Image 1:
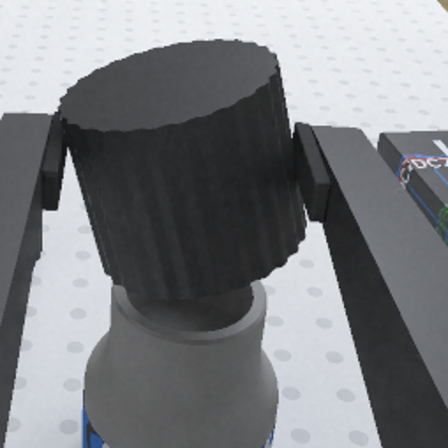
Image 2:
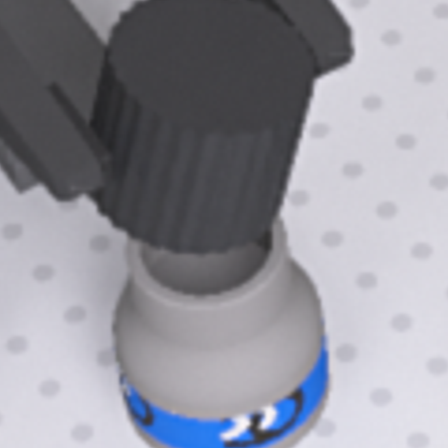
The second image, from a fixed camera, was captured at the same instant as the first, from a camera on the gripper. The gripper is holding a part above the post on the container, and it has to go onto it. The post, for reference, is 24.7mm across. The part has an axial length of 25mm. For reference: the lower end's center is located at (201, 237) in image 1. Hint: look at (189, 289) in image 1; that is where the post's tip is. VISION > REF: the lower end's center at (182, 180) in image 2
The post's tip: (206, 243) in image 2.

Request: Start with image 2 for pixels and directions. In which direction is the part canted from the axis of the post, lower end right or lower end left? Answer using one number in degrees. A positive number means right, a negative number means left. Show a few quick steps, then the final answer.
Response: Lower end at (182, 180)
20 mm back along its center line: (206, 85)
If it were straight, that would be at (169, 91)
The difference has a component of 37.5 px right
At about 6.88 px/mm, that's 37.5 / 6.88 = 5.5 mm
Its upper end leans asin(5.5 / 20) = 16° that way, so its lower end points left
So: -16

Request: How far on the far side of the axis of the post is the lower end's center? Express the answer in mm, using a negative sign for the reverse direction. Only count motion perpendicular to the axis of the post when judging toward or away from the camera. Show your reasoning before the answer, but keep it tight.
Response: Image 2: lower end at (182, 180), post at (206, 243)
Image 1: lower end at (201, 237), post at (189, 289)
Let g be the gap along the axis, d the offset away from image 2's camera, and s the offset to the right in image 2
s ≈ -2.1 mm
In image 2 it looks 9.9 mm out along the axis: 0.64 g + 0.77 d = 9.9
In image 1 it looks 7.7 mm out along the axis: 0.79 g - 0.58 d + 0.18 s = 7.7
Solving: g = 12.2 mm, d = 2.7 mm
So: 2.7

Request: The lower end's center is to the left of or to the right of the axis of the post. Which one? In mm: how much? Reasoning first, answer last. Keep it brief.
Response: Lower end at (182, 180), post at (206, 243)
Gap along the axis ≈ 12.2 mm
Pushed straight on, it lands at (190, 231)
Its miss has a component of 13.6 px left
Scale that way ≈ 6.61 px/mm
Offset = 13.6 / 6.61 = 2.1 mm
So: left, 2.1 mm

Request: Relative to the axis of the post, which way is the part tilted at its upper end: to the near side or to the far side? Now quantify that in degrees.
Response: far side, 3°
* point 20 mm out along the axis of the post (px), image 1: (199, 180)
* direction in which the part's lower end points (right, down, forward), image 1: [0.24, 0.89, 0.39]
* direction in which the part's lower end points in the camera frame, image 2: [-0.23, 0.71, 0.66]
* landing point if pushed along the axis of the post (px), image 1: (195, 303)

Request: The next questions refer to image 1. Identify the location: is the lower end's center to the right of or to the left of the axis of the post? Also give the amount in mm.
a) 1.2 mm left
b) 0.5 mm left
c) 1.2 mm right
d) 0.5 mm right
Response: c

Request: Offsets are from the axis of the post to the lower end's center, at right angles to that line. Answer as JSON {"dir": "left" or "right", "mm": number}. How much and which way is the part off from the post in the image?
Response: {"dir": "right", "mm": 1.2}
